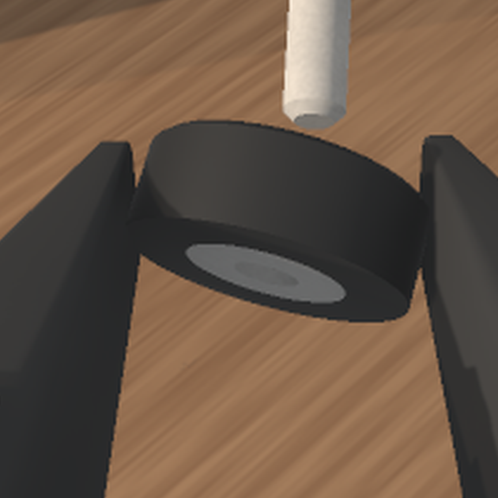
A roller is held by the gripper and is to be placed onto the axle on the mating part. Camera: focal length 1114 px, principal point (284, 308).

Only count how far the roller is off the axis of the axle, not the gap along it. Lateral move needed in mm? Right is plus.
2 mm

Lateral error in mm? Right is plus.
-2 mm

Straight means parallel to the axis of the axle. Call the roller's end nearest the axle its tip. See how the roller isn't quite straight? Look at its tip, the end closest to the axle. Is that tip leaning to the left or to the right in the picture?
Right

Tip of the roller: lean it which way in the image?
Left

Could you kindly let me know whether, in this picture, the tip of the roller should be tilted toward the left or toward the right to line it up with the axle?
The tip should be tilted toward the left.
